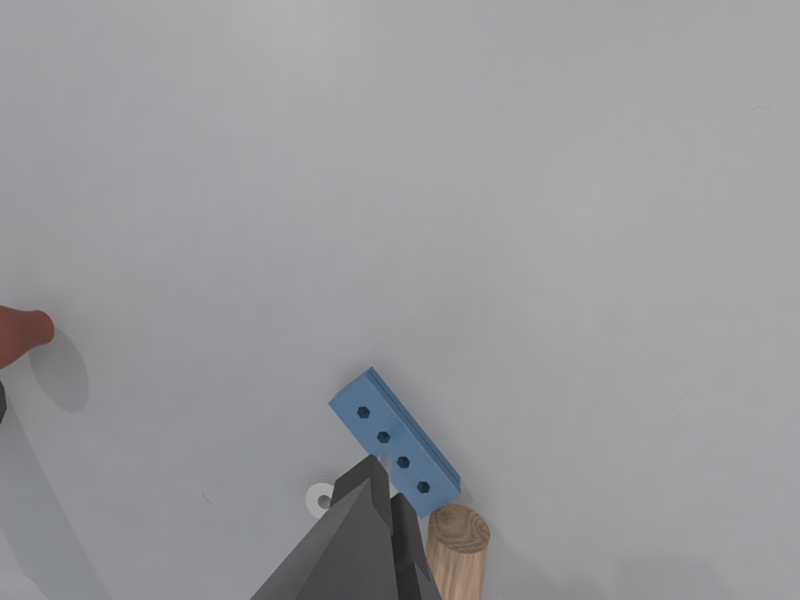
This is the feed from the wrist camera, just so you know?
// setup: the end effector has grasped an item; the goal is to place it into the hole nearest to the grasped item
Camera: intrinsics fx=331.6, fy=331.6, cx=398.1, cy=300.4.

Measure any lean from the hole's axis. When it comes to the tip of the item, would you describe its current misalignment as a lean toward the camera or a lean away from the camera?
Away
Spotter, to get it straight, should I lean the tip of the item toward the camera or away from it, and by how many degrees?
Toward the camera, 11°
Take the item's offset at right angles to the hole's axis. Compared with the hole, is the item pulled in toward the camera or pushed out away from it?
Pushed out
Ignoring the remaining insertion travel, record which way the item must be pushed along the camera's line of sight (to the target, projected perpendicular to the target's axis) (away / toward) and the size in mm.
Toward, 3.0 mm
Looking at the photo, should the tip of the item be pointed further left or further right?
It should be pointed further right.
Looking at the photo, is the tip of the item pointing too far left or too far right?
It's pointing too far left.
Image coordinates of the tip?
[384, 457]
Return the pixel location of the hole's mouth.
[383, 437]
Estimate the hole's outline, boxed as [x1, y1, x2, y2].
[376, 431, 390, 443]
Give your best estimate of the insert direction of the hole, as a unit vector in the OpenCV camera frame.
[0.16, -0.13, 0.98]
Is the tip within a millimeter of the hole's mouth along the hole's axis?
no
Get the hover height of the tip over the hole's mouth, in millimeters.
8.4 mm
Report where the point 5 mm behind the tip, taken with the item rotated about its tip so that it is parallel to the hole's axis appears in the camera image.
[382, 464]
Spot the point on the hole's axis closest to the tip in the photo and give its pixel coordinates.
[379, 448]
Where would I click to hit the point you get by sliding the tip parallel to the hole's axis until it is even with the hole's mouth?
[388, 446]
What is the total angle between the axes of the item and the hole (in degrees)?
12 deg
